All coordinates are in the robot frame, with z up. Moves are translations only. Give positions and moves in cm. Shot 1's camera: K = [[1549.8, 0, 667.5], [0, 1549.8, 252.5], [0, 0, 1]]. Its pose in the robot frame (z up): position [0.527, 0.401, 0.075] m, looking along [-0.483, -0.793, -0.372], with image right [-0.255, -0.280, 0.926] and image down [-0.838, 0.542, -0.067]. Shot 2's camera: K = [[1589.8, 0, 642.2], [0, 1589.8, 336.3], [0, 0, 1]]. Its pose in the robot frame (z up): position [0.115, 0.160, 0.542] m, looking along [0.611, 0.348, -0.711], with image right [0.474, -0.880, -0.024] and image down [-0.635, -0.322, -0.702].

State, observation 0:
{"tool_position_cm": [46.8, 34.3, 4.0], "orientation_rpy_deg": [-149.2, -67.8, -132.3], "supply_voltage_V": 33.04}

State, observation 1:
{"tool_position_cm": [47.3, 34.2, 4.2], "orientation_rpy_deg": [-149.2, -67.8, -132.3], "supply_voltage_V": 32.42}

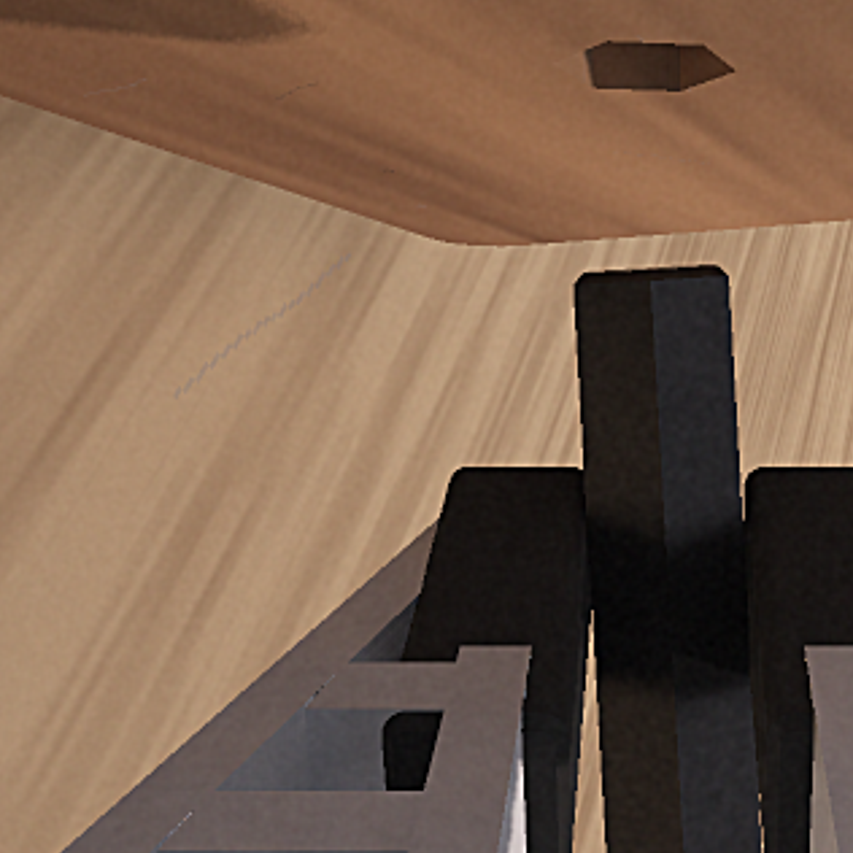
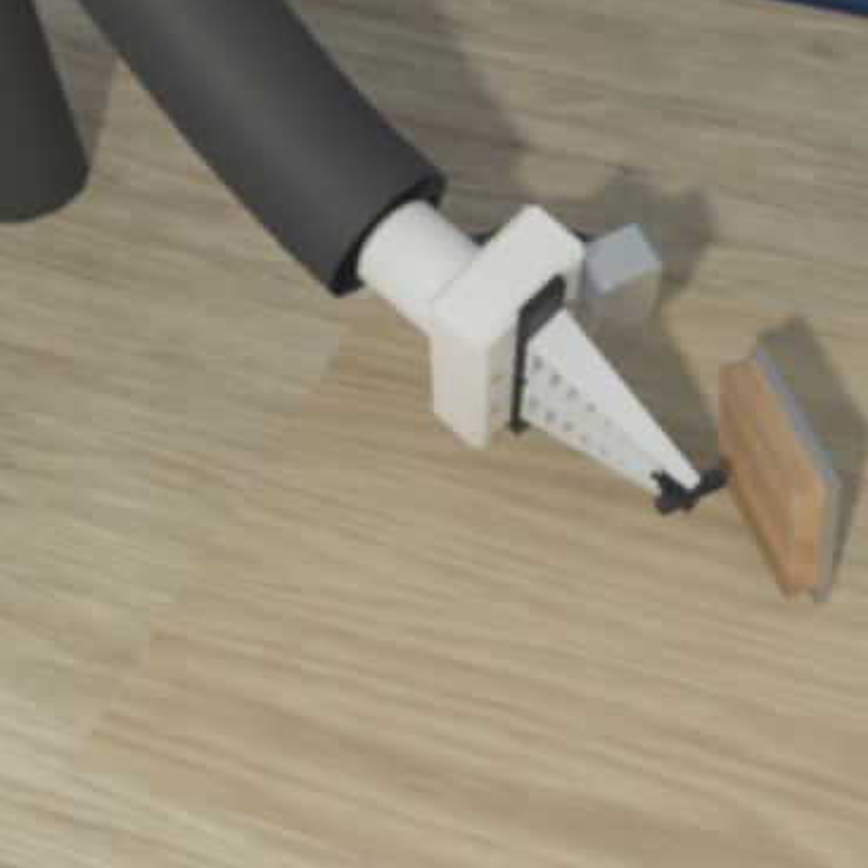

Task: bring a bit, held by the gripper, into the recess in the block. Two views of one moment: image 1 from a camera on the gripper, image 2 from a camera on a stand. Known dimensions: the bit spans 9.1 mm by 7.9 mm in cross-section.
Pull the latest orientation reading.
[-149.2, -67.8, -132.3]
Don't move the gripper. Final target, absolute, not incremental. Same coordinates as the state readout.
[47.3, 34.2, 4.2]
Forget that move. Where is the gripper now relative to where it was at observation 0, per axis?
[0.5, -0.1, 0.2]
